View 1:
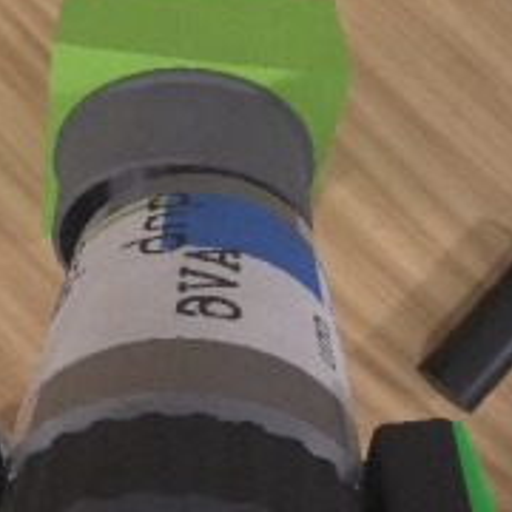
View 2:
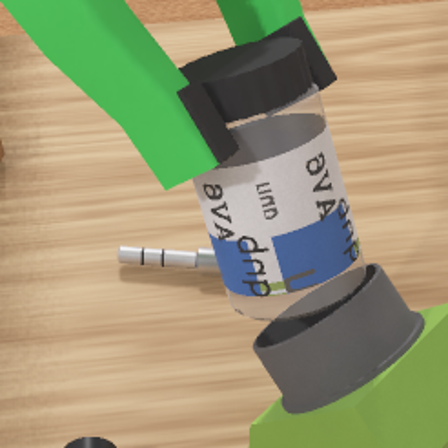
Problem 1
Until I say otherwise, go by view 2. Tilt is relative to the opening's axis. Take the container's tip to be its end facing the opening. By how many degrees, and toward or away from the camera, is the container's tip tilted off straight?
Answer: 15 degrees, away from the camera.
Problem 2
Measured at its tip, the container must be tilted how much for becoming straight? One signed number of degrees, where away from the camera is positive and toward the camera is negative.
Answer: -15°
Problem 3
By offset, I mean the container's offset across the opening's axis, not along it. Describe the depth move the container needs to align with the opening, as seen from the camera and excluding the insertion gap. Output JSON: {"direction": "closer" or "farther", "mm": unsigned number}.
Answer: {"direction": "farther", "mm": 2.4}
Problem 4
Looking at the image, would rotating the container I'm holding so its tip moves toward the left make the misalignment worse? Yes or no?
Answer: Yes
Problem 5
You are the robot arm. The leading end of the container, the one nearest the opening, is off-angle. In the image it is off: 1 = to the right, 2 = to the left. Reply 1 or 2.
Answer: 2
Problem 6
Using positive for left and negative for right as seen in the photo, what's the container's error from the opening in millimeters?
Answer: +1.4 mm
